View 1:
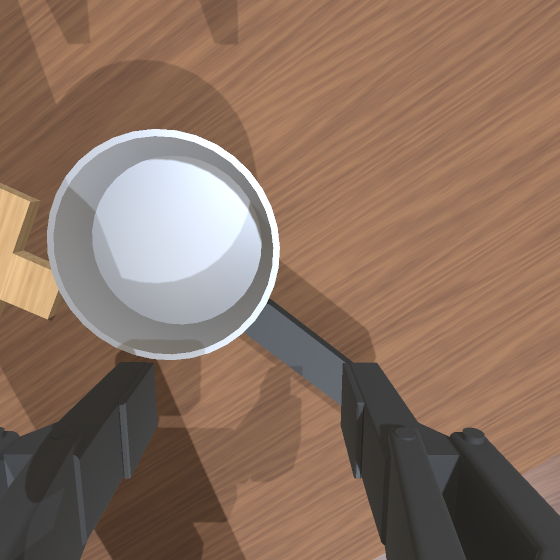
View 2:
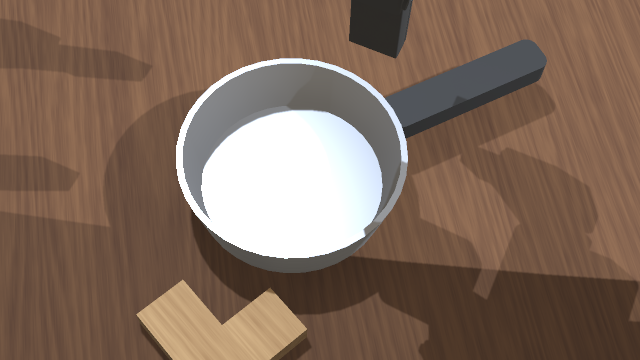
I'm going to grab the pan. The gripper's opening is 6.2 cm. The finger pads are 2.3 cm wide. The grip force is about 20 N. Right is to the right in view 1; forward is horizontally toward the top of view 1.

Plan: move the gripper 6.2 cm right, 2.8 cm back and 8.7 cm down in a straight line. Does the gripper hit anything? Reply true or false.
false
